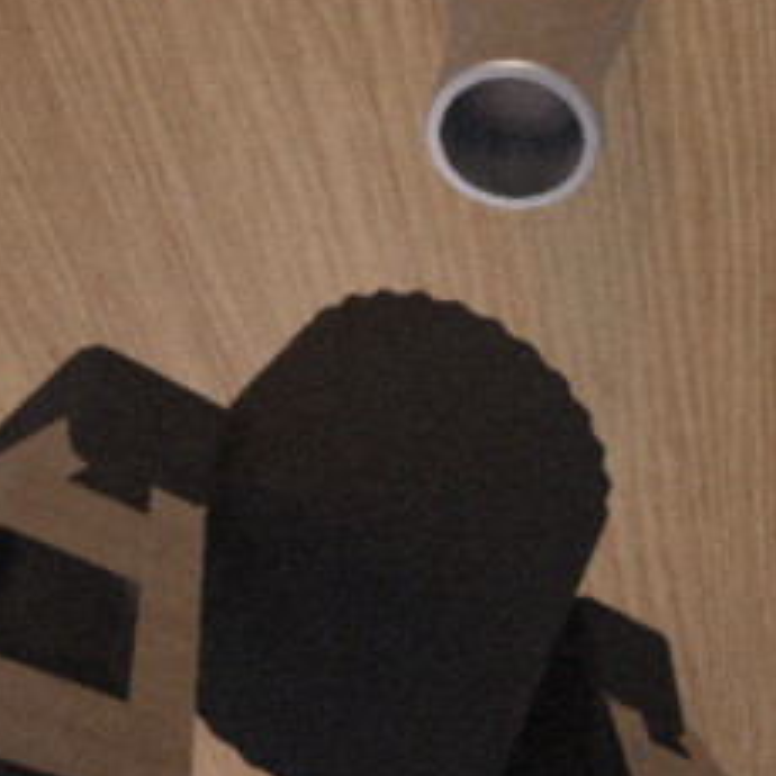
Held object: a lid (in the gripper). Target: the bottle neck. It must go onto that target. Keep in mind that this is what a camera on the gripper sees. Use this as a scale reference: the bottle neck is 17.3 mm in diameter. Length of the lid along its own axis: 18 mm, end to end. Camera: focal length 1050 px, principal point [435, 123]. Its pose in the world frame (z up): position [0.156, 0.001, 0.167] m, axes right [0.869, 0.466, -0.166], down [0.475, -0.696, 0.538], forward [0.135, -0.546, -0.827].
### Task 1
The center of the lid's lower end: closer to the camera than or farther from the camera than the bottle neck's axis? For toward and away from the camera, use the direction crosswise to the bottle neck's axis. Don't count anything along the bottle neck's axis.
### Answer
farther

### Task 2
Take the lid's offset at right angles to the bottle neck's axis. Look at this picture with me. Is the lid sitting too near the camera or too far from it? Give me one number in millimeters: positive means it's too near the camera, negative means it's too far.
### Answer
-0.6 mm

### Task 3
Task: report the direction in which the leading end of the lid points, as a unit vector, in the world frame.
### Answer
[0.30, 0.03, -0.95]

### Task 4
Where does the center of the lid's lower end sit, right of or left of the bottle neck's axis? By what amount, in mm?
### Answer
left, 0.9 mm

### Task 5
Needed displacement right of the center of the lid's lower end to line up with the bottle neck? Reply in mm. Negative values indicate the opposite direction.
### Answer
0.9

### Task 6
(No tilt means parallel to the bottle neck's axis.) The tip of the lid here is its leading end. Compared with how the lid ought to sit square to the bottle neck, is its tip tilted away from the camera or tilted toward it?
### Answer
Away from the camera

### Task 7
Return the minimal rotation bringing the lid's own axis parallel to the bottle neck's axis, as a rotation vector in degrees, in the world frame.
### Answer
[-2, 17, 0]

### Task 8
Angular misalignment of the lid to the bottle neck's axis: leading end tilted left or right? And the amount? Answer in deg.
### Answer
right, 17 deg

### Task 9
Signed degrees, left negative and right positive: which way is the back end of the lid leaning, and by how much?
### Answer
-17°

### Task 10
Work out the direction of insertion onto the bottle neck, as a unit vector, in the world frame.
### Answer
[0.00, 0.00, -1.00]
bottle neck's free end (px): [510, 140]
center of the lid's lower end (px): [438, 442]
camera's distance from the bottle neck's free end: 10.2 cm
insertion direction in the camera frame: [0.17, -0.54, 0.83]
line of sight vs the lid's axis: 48 deg
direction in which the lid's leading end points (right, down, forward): [0.43, -0.39, 0.82]

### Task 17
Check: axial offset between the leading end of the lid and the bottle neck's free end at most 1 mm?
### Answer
no
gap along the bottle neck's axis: 36.9 mm
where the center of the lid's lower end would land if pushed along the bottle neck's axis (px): [500, 143]
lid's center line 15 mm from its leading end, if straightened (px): [395, 652]
